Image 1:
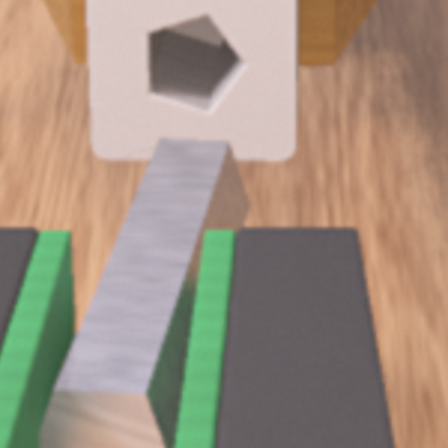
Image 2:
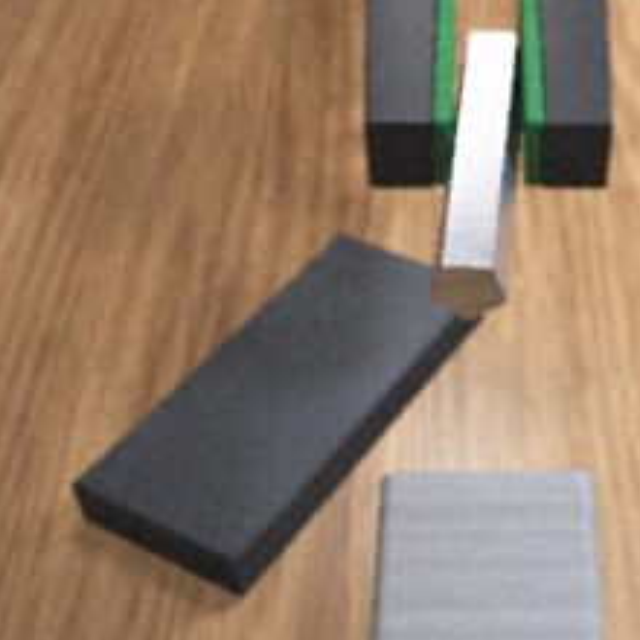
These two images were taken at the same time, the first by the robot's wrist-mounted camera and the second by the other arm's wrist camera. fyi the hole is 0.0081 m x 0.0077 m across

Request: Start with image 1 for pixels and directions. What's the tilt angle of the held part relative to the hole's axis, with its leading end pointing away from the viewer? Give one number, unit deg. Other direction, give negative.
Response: -1.3
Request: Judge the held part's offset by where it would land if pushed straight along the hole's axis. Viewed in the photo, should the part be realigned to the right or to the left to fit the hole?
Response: Left
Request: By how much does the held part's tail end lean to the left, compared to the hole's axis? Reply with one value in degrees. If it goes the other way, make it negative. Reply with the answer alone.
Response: 4.0
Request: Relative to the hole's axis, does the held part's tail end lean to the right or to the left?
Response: Left
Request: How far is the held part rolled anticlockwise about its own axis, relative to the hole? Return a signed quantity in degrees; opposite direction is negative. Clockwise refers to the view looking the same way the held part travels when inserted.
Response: -19.0
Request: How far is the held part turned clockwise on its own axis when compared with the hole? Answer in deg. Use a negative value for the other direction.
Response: 19.0
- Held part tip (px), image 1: (194, 184)
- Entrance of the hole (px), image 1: (192, 64)
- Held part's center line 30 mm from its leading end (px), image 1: (128, 369)
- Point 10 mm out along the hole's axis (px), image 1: (184, 103)
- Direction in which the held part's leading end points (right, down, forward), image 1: [0.07, -0.42, 0.90]
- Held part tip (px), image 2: (468, 291)
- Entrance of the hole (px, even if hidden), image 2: (487, 529)
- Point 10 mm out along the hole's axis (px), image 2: (486, 435)
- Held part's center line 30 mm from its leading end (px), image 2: (488, 107)
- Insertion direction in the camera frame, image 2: [0.03, 0.75, -0.66]
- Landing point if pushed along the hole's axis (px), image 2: (466, 530)
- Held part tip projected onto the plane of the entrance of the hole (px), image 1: (213, 65)
